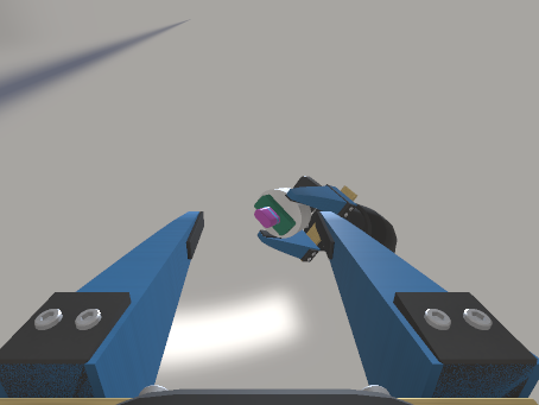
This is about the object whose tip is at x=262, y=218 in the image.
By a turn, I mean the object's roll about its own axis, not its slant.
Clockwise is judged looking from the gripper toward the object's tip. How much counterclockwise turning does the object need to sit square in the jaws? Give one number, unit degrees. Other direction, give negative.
-7
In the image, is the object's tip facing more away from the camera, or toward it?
Toward
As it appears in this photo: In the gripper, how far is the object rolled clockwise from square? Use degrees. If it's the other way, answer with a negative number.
7
